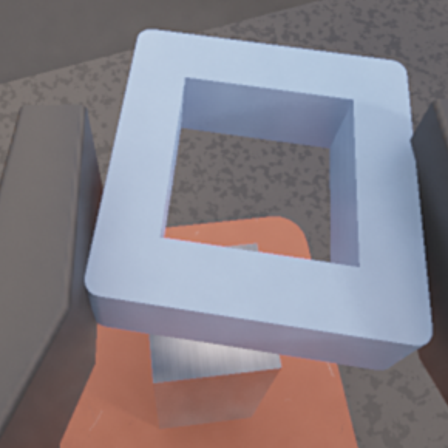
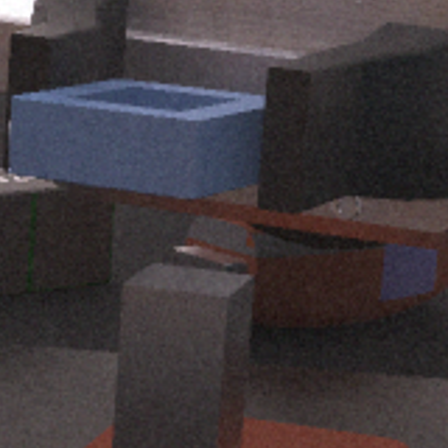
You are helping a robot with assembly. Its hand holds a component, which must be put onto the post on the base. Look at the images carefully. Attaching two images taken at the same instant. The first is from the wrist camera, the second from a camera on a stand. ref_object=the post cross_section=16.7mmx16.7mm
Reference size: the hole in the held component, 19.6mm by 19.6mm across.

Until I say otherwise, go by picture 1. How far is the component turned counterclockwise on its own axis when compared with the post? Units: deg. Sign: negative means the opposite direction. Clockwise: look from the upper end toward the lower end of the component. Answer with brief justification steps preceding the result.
Across its lower end, its midline runs from [118, 188] to [383, 227]
Matched to the post, that would run from [116, 219] to [378, 195]
So it's rolled about 14° clockwise
So: -14
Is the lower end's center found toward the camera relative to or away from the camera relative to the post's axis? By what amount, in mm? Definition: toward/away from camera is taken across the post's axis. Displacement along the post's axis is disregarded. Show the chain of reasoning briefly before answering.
Picture 1: lower end at [249, 207], post at [208, 308]
Picture 2: lower end at [152, 174], post at [189, 279]
Let g be the gap along the axis, d the offset away from picture 1's camera, and s the offset to the right in picture 1
s ≈ 2.8 mm
In picture 1 it looks 12.2 mm out along the axis: 0.28 g + 0.96 d - 0.05 s = 12.2
In picture 2 it looks 15.5 mm out along the axis: 0.97 g - 0.18 d + 0.12 s = 15.5
Solving: g = 17.1 mm, d = 7.9 mm
So: Away, 7.9 mm
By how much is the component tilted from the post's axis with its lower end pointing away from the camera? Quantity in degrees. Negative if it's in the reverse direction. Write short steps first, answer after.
If it were straight, the component would be seen about 25° from end-on
It's seen about 25° from end-on
Its upper end leans 25 - 25 = 0°
So: 0
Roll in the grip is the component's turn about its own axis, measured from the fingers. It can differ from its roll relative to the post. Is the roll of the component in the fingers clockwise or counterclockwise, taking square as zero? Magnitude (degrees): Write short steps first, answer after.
Across its lower end, its midline runs from [118, 188] to [383, 227]
Square in the fingers, that would run from [116, 207] to [381, 207]
So it's rolled about 9° clockwise
So: Clockwise, 9 degrees
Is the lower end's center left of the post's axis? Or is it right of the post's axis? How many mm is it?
Right, 2.8 mm
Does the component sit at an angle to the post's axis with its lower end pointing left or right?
Left
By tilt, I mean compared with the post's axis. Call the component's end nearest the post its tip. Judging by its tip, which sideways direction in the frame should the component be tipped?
Right
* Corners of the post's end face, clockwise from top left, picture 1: [142, 255], [257, 243], [281, 367], [153, 383]
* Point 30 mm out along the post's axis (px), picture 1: [221, 219]
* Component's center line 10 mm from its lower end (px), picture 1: [261, 170]
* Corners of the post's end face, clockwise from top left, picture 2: [122, 283], [153, 262], [254, 275], [228, 297]
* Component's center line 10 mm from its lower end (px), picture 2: [155, 109]
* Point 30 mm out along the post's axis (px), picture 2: [203, 89]
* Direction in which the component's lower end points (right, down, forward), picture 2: [-0.05, 0.98, 0.21]
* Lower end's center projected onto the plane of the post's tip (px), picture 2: [145, 283]
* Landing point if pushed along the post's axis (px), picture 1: [238, 257]
